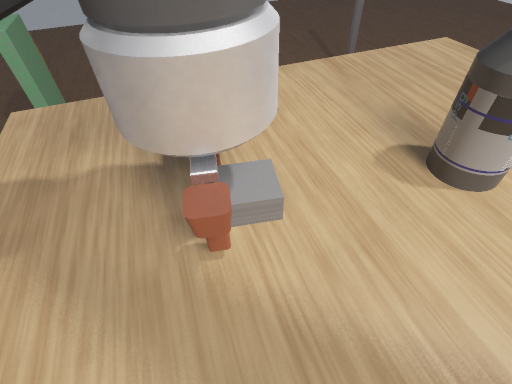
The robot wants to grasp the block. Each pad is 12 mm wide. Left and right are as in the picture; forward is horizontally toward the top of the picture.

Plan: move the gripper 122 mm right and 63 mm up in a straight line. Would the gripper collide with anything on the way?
No.
